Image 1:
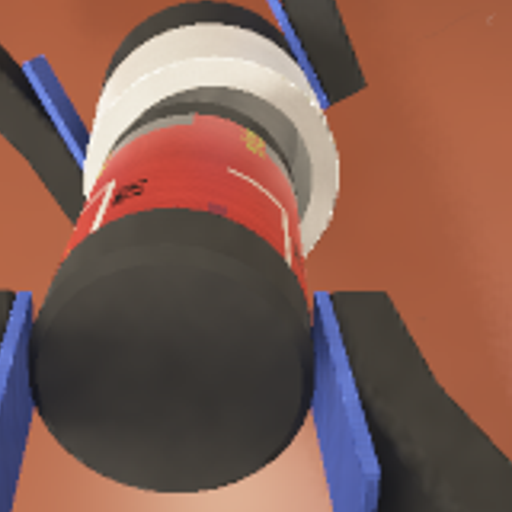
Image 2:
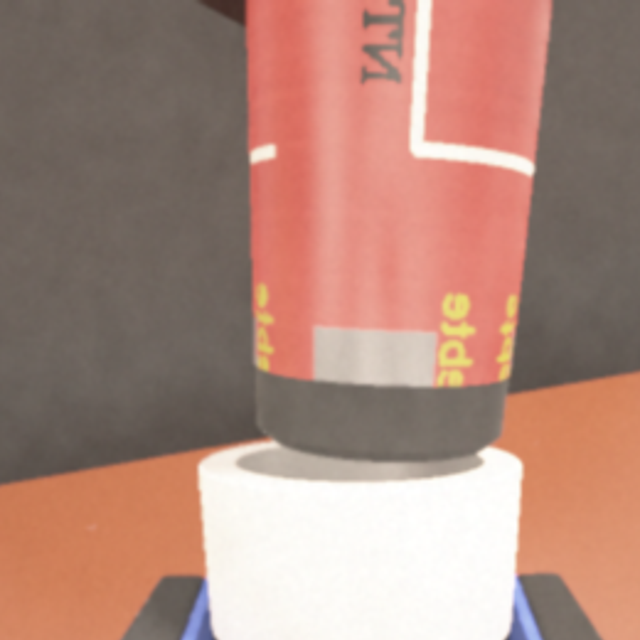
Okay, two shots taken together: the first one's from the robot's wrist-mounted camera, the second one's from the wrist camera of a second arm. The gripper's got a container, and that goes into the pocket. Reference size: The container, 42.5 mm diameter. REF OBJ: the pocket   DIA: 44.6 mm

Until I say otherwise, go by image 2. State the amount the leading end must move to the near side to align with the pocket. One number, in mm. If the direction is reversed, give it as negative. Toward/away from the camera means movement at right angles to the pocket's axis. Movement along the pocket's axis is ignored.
-1.1

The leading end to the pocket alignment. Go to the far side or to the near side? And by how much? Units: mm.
far side, 1.1 mm

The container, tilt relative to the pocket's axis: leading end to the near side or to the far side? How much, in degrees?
far side, 4°

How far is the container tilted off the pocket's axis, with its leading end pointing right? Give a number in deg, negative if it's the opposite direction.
-2

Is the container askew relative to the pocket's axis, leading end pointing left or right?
left
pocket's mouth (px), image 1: (211, 185)
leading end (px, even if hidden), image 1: (196, 195)
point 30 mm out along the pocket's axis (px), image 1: (217, 244)
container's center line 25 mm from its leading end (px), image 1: (190, 240)
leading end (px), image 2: (379, 436)
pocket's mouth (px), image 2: (360, 458)
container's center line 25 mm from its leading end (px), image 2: (386, 281)
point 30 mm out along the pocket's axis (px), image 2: (359, 277)
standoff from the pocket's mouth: 4.2 mm
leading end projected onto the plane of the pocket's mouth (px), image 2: (379, 459)
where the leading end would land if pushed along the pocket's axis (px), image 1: (196, 188)

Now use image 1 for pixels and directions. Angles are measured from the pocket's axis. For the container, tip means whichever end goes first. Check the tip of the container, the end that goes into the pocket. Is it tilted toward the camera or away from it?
Away from it

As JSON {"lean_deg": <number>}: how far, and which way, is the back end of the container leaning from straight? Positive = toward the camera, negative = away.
{"lean_deg": 3}
